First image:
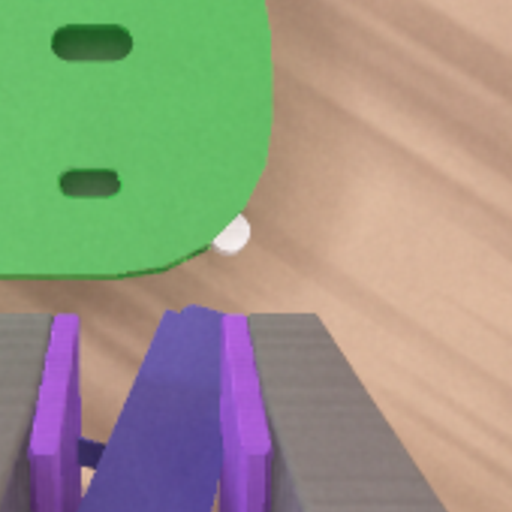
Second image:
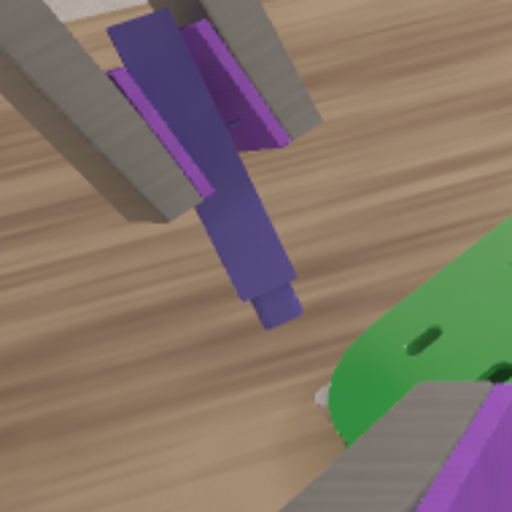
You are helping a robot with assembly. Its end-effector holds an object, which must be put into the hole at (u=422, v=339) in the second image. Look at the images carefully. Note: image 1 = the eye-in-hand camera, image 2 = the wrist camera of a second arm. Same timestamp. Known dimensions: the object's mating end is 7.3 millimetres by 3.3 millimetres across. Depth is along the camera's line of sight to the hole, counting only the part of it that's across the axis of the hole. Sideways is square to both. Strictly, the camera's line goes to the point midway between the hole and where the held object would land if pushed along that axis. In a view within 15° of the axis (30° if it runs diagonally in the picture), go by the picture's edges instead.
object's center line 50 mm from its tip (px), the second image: [156, 59]
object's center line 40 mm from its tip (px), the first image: [151, 502]
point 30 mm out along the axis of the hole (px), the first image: [75, 128]
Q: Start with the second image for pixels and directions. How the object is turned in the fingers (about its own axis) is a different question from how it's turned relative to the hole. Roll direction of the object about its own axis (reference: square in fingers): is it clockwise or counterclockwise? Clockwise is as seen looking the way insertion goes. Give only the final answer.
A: clockwise
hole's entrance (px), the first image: [90, 182]
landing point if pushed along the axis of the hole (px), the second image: [299, 349]
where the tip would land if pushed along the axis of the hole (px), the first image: [207, 326]
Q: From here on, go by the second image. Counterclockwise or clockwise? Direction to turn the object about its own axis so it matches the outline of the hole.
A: counterclockwise
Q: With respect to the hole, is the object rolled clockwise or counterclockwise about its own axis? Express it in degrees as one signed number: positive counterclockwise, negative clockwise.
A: -16
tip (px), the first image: [210, 322]
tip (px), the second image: [284, 321]
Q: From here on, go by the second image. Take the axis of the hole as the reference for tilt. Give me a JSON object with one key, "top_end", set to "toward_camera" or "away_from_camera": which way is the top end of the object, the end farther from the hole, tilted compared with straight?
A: {"top_end": "away_from_camera"}
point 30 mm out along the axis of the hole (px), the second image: [371, 221]
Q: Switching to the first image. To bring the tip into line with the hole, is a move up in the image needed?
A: yes
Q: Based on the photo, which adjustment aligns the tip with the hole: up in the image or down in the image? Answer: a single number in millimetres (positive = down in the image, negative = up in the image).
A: -17.7
